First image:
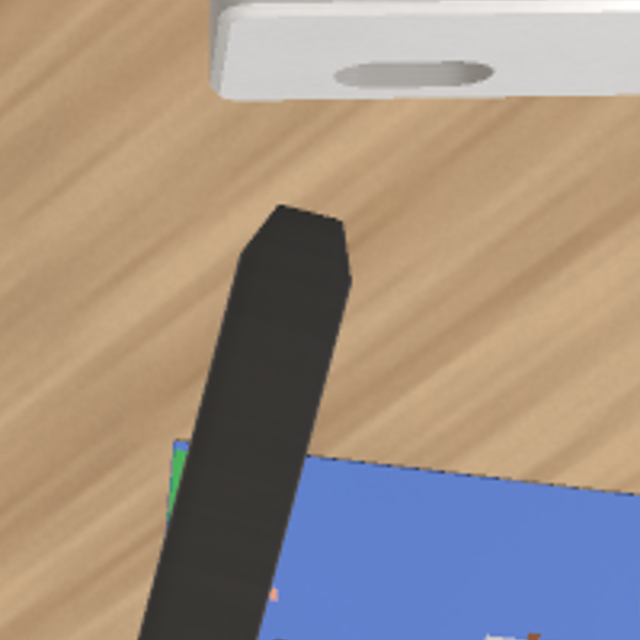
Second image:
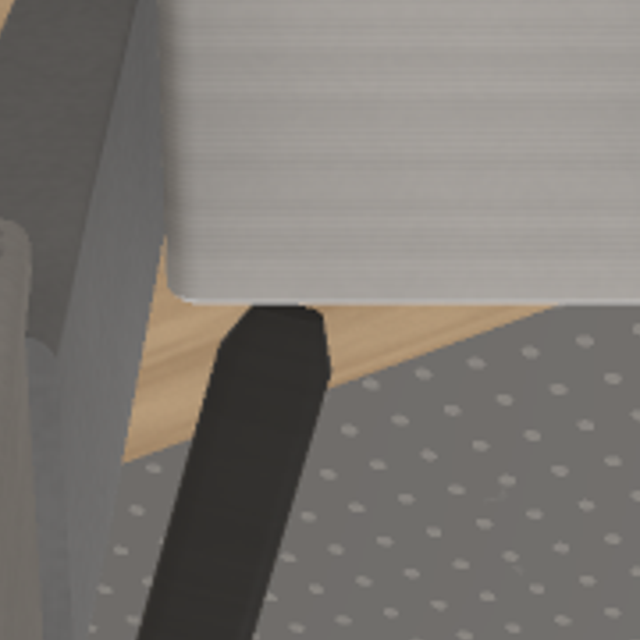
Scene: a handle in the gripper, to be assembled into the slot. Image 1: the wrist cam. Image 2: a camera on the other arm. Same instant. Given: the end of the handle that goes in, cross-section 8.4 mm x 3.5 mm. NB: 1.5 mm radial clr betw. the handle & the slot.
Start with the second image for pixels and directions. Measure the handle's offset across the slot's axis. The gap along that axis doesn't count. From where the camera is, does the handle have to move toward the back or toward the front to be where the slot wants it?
front
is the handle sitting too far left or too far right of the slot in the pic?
too far left
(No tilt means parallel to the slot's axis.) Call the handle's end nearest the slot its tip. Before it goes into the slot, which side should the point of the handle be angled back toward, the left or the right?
It should be angled back toward the left.
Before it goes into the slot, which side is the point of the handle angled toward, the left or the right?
It's angled toward the right.
